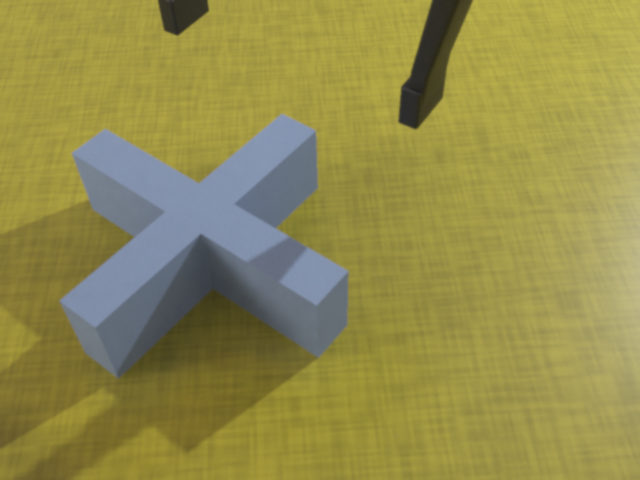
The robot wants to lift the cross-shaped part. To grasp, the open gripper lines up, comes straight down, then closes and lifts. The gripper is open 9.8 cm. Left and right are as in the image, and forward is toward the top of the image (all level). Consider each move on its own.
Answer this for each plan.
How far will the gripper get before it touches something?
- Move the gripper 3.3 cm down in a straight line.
All the way
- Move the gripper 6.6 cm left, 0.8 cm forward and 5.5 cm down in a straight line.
About 6.7 cm
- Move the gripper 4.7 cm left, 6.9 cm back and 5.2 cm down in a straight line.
About 6.8 cm
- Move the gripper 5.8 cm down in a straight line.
All the way
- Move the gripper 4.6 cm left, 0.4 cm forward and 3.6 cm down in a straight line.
All the way
